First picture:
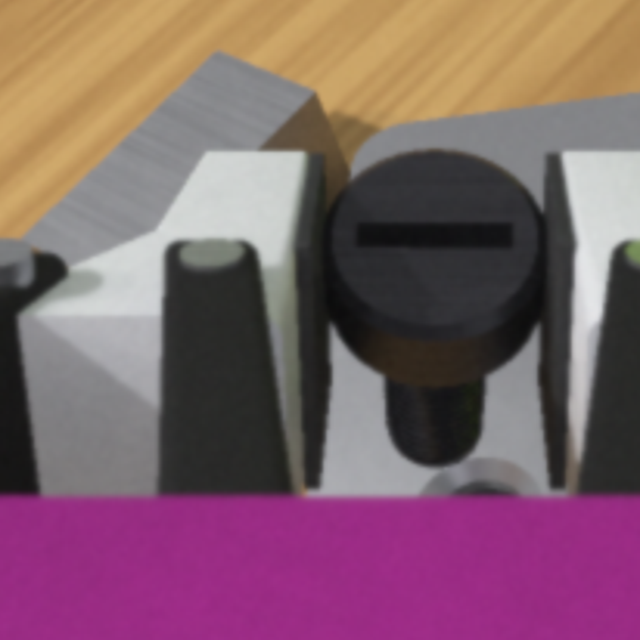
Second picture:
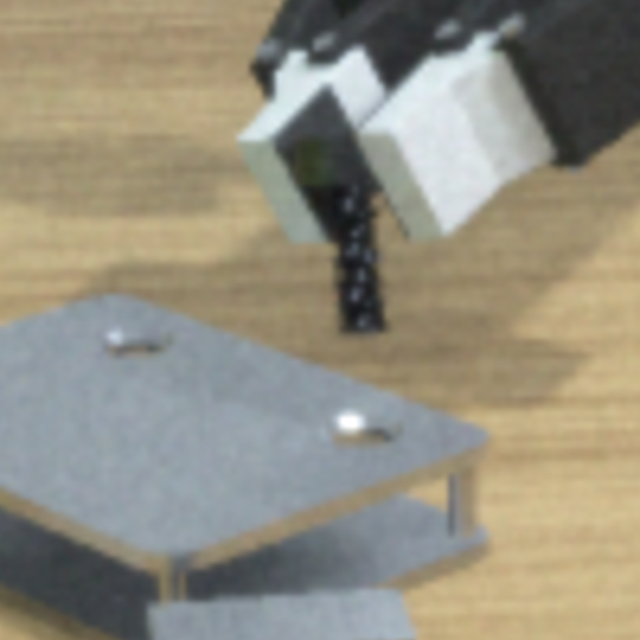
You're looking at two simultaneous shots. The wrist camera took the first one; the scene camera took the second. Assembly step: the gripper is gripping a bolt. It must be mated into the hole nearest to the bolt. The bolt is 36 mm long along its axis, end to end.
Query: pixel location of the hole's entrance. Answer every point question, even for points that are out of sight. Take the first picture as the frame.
(476,515)
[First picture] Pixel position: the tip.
(434,425)
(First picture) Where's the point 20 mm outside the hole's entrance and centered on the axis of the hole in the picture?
(430,413)
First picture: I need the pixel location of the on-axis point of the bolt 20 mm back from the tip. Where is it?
(434,330)
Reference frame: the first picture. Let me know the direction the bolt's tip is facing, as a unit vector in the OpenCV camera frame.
[0.00, 0.52, 0.85]
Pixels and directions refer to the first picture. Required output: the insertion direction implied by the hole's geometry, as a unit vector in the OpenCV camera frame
[0.25, 0.63, 0.73]
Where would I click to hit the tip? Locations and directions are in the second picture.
(362,333)
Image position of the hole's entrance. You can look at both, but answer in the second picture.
(362,430)
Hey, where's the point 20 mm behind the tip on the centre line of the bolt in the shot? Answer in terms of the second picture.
(353,221)
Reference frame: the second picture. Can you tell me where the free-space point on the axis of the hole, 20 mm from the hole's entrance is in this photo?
(360,326)
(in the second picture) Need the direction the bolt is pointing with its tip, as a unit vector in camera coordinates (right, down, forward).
[0.08, 0.99, 0.11]
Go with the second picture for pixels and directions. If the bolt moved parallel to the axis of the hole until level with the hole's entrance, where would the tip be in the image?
(364,429)
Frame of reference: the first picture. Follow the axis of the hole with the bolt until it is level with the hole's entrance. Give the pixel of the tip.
(476,519)
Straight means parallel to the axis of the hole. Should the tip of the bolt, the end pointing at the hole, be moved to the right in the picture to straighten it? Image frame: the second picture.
No
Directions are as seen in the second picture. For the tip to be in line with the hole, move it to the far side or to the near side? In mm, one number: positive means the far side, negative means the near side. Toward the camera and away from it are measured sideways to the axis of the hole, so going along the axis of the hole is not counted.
0
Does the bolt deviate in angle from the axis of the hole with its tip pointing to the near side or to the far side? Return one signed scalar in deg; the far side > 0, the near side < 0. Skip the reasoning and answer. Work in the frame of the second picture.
-16.6
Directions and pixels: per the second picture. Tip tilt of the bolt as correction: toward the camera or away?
As correction, the tip should be tilted 16.6° away from the camera.
